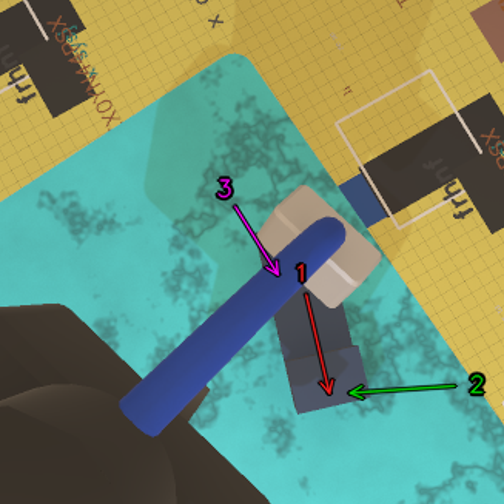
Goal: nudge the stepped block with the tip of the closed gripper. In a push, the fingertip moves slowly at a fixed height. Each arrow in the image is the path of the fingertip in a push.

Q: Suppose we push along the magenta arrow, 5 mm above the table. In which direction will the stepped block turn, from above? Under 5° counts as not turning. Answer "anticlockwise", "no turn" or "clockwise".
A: no turn
